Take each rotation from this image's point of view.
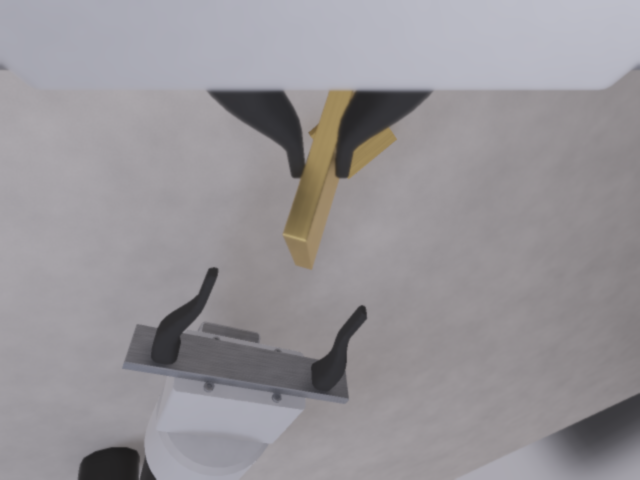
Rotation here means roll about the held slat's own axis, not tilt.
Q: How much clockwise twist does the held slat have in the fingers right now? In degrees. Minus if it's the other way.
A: 16.5

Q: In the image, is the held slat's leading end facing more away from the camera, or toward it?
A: away

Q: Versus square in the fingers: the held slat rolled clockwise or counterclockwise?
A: clockwise
